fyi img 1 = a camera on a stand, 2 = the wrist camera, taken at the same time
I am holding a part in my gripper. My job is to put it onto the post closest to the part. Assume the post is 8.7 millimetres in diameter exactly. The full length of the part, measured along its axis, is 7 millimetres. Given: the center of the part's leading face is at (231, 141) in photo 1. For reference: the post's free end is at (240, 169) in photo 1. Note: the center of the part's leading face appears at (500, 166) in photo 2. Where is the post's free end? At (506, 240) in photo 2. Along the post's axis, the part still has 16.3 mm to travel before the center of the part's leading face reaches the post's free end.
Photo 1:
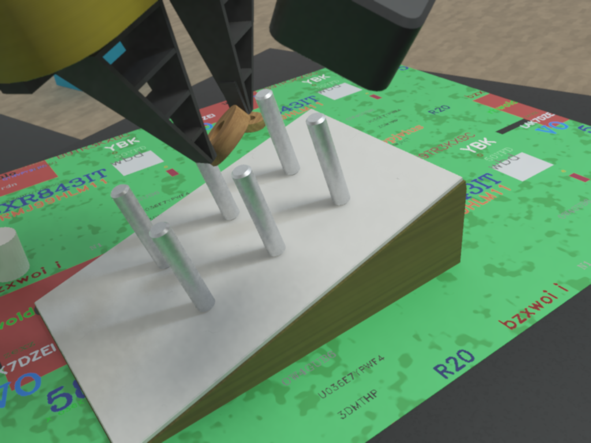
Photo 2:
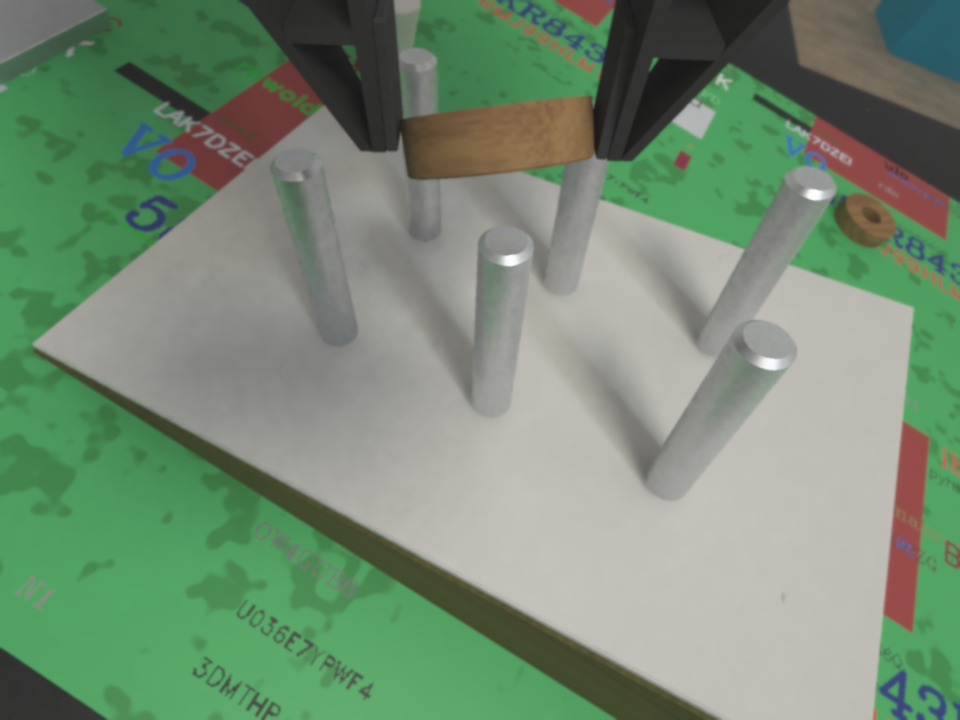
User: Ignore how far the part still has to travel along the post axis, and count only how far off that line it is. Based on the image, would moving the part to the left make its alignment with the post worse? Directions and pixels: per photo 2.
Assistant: Yes

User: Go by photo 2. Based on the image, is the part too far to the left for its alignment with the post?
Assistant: Yes
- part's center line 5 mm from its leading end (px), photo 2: (496, 124)
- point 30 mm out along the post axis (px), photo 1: (212, 108)

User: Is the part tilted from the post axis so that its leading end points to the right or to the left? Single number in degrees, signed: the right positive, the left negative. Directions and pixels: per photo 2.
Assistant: 11

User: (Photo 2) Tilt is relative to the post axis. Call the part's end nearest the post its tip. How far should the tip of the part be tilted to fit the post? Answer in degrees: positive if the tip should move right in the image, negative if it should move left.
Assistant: -11°
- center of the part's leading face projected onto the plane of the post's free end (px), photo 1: (246, 173)
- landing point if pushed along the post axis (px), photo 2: (493, 258)
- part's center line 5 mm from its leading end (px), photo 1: (221, 133)
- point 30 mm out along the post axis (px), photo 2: (525, 42)

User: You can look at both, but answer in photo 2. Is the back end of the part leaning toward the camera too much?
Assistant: No

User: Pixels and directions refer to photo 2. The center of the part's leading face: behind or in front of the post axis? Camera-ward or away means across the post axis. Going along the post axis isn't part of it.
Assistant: in front

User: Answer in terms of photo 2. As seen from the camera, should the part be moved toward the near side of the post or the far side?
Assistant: far

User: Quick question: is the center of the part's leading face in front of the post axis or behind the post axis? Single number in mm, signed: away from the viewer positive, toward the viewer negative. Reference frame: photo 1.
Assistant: -4

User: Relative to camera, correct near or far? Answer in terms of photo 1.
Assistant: Far
